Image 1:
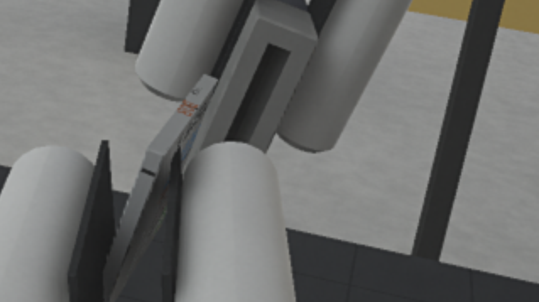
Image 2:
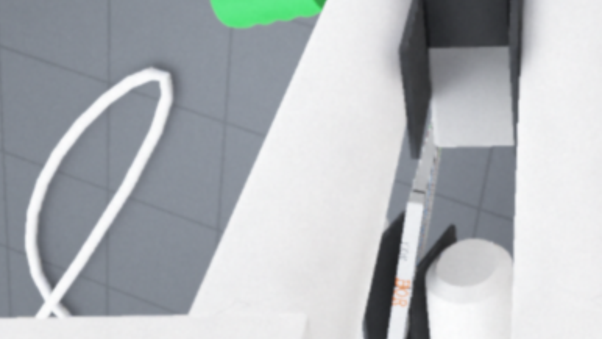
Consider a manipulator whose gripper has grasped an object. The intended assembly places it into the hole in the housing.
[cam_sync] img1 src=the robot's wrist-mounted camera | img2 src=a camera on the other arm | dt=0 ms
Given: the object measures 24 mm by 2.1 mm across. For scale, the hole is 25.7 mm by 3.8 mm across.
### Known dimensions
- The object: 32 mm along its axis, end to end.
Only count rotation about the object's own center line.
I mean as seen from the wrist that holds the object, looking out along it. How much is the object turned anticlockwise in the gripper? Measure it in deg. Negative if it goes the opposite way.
-22
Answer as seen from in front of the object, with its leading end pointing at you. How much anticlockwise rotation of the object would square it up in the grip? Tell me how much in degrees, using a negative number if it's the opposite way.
-22
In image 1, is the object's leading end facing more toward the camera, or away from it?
away
